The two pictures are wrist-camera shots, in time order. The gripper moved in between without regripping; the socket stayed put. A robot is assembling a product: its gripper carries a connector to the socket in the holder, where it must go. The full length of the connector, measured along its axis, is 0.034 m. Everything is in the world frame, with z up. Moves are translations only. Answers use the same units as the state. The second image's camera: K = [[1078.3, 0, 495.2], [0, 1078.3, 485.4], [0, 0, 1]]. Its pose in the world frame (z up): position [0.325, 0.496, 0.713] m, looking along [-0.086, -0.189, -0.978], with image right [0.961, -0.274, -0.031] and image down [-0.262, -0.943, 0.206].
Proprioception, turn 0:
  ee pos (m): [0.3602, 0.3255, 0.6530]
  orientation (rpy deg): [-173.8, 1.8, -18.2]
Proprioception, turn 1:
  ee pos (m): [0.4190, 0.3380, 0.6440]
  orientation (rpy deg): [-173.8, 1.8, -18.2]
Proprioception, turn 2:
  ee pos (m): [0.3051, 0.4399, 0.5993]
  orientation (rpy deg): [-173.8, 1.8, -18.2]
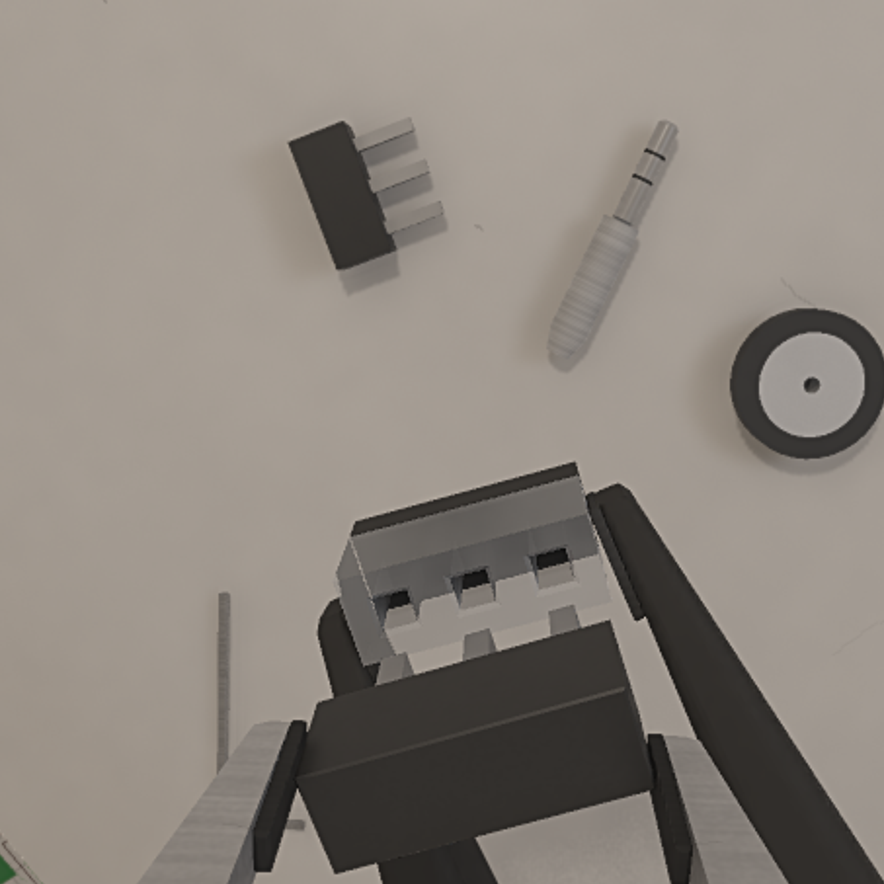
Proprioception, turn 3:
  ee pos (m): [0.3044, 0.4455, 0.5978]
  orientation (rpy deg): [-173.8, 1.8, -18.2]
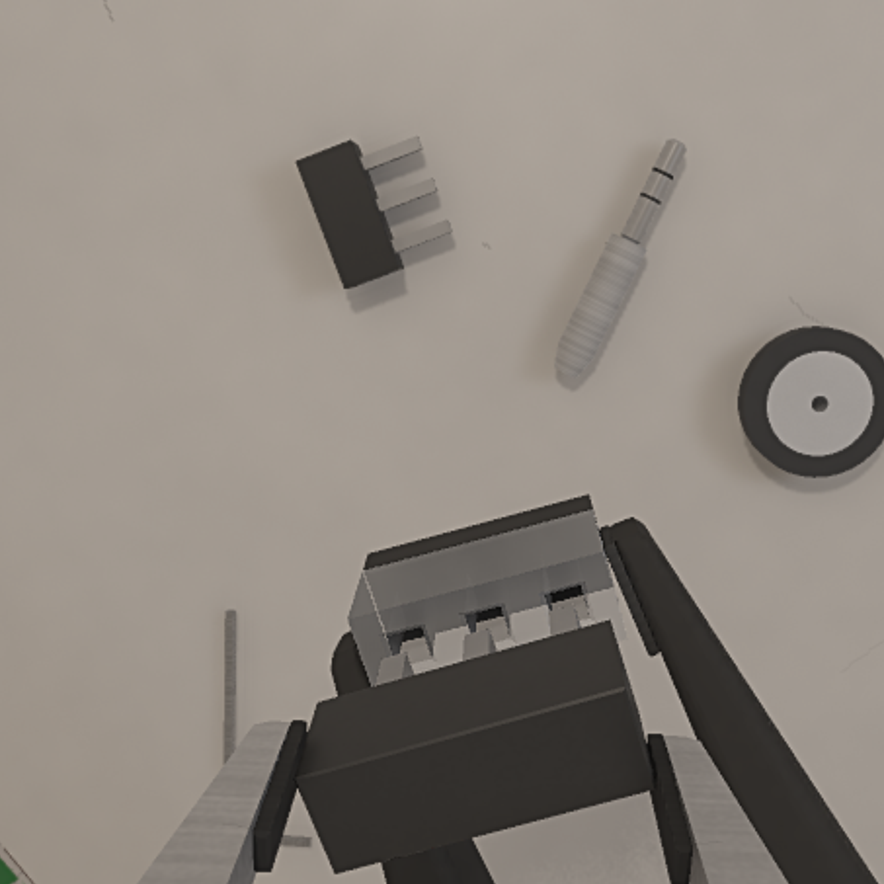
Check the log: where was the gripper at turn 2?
[0.3051, 0.4399, 0.5993]
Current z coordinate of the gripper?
0.5978
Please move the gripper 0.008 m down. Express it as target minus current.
[0.0000, 0.0000, -0.0080]
